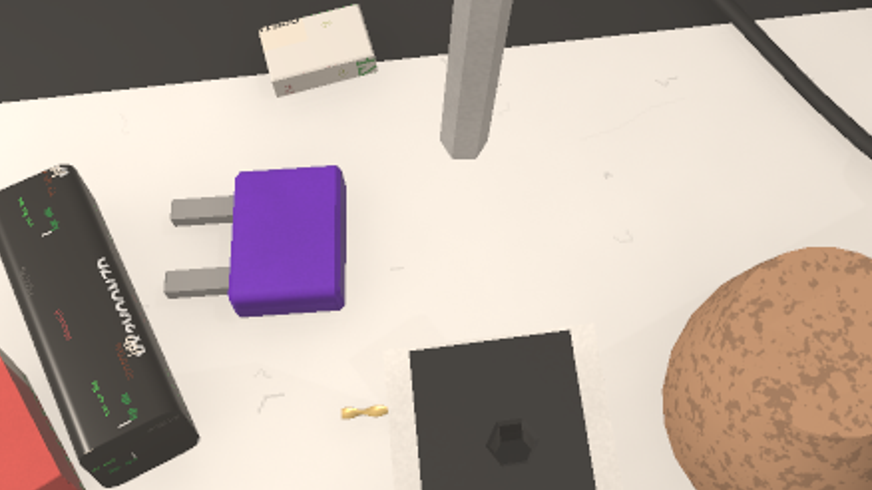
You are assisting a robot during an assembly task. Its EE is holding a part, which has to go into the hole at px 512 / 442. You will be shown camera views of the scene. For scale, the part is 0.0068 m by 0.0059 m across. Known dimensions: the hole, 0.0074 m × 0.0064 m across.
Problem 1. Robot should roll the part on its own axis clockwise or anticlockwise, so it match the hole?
anticlockwise
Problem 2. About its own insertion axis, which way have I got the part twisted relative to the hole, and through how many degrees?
Clockwise, through 5.8 degrees.
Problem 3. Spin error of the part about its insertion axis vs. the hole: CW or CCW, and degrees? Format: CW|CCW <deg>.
CW 5.8
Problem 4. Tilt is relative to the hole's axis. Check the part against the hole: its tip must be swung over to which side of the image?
Right
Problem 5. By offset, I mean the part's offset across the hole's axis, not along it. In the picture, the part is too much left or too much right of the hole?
Too much left
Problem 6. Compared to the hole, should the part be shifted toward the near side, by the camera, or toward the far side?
Toward the near side, 29.8 mm.
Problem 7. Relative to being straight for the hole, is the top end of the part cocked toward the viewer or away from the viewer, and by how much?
Toward the viewer, 6.3°
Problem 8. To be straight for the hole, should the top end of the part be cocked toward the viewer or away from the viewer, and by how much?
Away from the viewer, 6.3°
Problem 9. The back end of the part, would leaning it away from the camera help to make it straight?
Yes
